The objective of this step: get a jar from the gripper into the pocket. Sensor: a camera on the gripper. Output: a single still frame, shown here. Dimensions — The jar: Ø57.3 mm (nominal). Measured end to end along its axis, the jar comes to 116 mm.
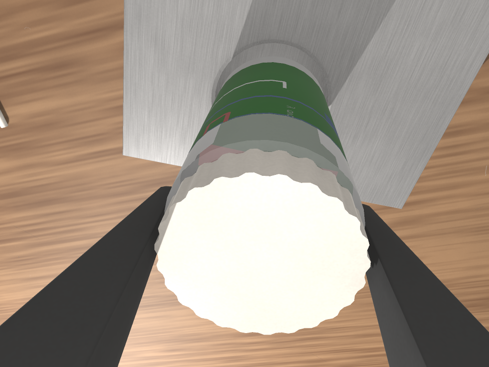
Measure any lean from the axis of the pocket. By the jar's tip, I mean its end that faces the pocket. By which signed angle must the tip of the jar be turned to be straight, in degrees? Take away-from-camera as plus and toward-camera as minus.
-2°

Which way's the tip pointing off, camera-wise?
Away from the camera.

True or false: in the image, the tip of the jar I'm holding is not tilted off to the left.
True

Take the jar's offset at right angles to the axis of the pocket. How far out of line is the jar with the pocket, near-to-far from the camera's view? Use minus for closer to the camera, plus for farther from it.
+3 mm

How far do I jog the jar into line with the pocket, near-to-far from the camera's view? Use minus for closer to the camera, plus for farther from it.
-3 mm

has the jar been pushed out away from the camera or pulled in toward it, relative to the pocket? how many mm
pushed out away from the camera, 3 mm
